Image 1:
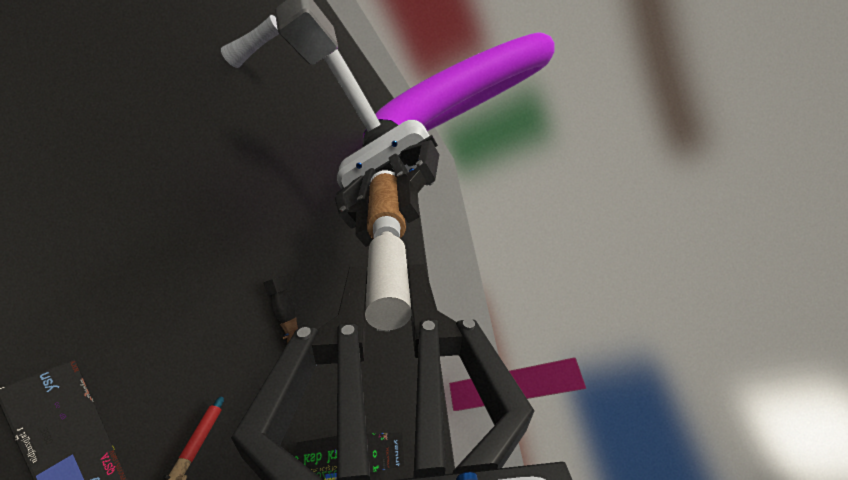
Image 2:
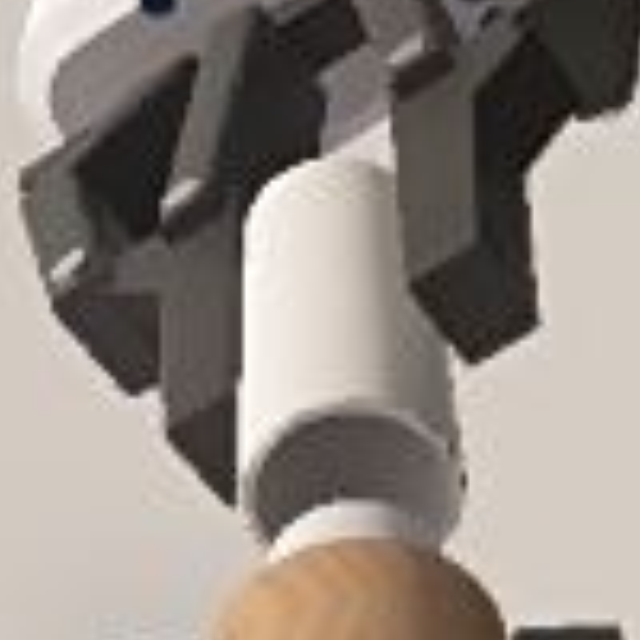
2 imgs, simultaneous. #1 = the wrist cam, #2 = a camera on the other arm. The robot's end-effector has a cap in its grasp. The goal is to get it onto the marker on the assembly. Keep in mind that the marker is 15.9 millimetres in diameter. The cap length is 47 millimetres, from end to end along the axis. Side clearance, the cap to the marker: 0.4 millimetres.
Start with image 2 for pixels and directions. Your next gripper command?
It's lined up and straight, so push it straight on.
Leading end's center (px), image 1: (387, 249)
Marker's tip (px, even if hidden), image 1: (386, 244)
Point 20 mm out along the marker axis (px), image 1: (387, 267)
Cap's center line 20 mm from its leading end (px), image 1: (387, 273)
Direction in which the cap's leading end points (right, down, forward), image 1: [-0.11, -0.55, 0.83]
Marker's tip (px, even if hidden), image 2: (354, 528)
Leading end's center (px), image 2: (352, 496)
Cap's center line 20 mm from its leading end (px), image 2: (346, 375)
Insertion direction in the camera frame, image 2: [0.13, 0.56, -0.82]
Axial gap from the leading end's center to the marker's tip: 4.7 mm
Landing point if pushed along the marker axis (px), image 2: (354, 528)
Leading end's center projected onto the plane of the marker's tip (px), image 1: (386, 244)
